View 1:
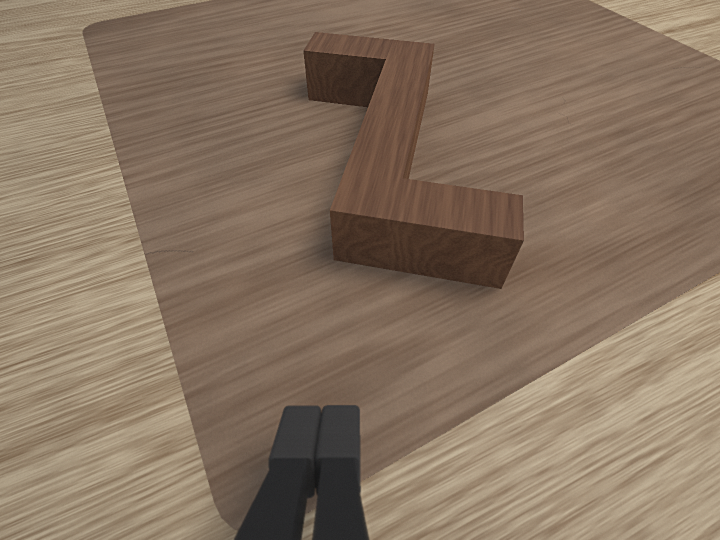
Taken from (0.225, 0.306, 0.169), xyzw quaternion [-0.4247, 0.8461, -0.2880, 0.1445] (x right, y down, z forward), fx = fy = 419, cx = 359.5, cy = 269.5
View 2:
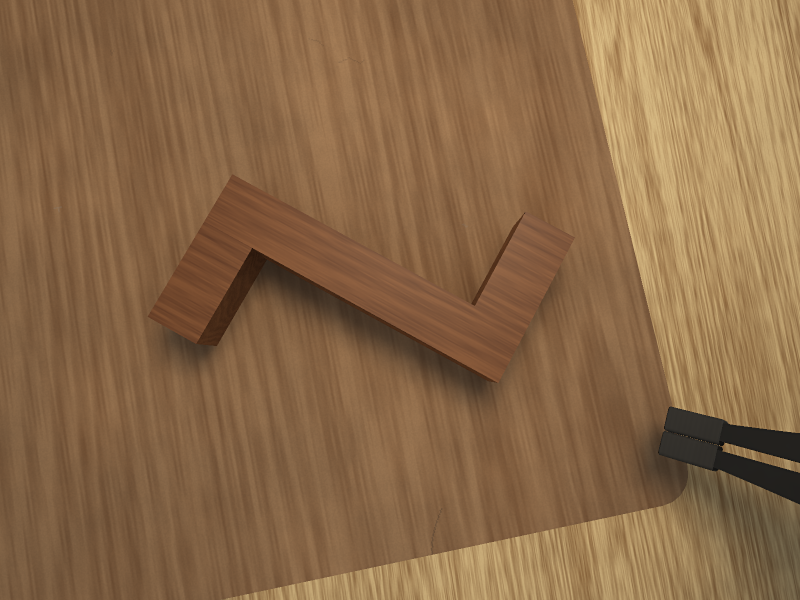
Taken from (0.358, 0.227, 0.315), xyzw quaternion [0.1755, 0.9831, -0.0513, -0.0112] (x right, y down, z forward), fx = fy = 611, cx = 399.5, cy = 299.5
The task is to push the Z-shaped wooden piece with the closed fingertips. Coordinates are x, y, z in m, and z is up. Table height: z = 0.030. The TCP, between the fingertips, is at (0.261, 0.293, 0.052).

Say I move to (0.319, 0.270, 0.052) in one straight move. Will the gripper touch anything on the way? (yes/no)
no
